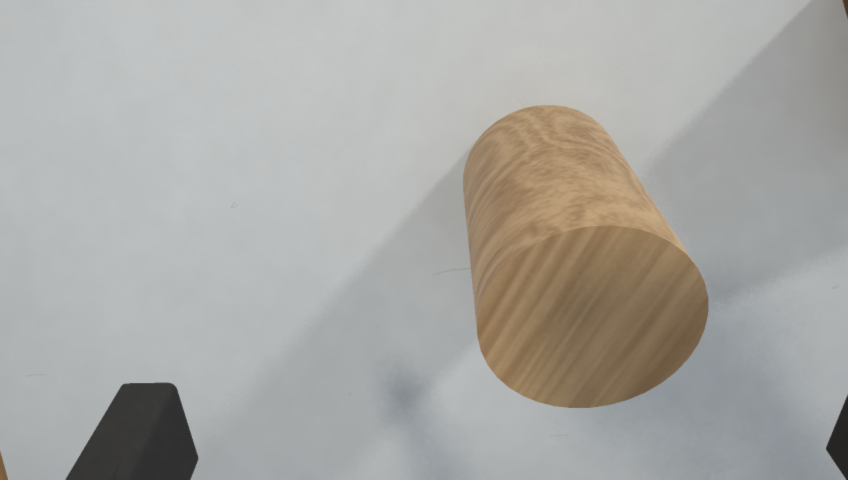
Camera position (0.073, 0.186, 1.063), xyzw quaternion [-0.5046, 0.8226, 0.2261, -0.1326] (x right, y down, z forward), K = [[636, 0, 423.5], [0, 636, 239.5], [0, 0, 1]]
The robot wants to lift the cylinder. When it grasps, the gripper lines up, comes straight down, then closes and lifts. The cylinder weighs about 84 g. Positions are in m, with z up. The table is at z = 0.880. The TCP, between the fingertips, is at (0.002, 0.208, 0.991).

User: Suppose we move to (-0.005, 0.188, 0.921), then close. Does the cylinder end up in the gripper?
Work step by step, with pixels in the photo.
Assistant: Open fingertips: (361, 200) and (770, 189)
Their height above the table: 0.041 m
Way in: clear.
The fingers overlap it by 0.033 m from their tips.
Width at the pads: 0.046 m
Once gripped, the pads press on it about 20° from head-on.
Weight: about 84 g
Center of mass: (561, 239), 0.016 m horizontally from the middle of where it's gripped
The pads can hold that.
Answer: Yes.

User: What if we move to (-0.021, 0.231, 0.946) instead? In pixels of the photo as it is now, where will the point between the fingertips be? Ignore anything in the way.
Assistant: (438, 369)
